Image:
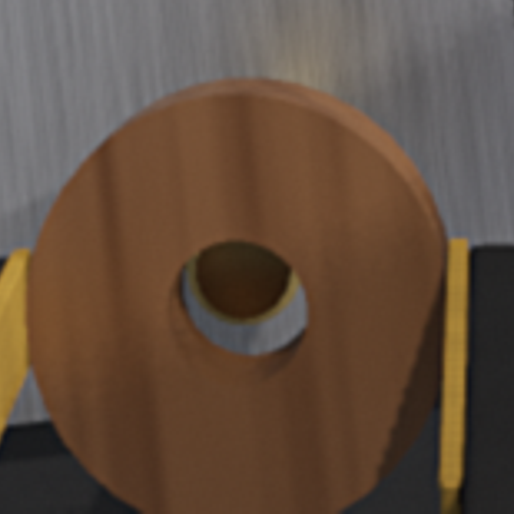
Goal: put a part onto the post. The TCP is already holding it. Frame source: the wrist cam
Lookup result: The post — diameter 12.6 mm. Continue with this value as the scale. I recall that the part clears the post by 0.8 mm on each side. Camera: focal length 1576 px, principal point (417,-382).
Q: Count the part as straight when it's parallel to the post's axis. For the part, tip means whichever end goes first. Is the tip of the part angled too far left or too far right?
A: Too far right

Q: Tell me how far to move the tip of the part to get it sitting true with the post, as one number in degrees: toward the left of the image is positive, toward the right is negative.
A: 4°

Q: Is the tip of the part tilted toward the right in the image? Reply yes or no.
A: yes

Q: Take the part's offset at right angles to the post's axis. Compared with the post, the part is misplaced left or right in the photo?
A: Right

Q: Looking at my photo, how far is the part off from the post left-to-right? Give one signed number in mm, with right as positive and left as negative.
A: +1.1 mm
